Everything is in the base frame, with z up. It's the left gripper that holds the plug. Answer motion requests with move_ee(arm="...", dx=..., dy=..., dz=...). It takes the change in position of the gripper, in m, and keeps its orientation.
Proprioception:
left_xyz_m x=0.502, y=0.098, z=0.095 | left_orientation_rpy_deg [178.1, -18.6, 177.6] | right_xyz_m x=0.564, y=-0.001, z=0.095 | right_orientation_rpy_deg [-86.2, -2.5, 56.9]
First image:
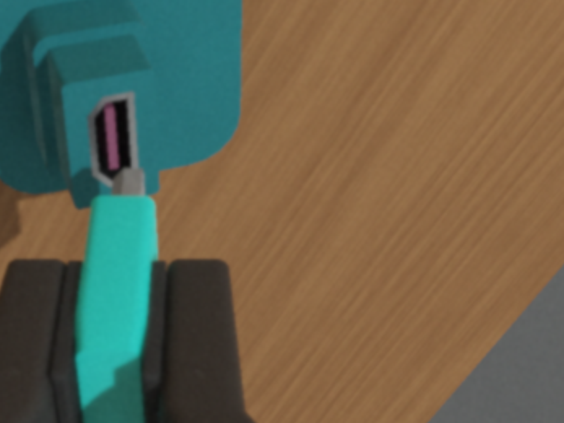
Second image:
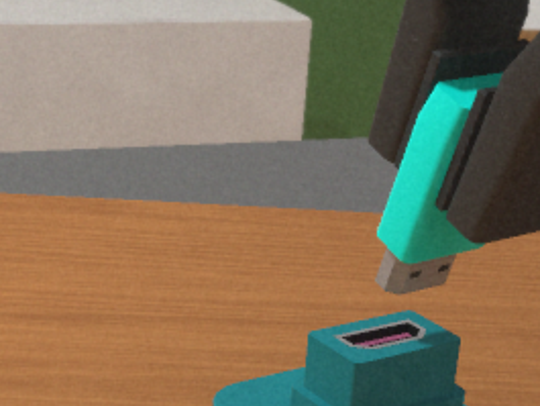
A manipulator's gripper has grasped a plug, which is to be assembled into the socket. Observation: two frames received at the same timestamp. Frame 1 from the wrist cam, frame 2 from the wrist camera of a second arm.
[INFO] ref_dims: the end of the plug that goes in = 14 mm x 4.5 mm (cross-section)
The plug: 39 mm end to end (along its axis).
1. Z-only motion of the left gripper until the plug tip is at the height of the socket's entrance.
move_ee(arm="left", dx=0.000, dy=0.000, dz=-0.009)
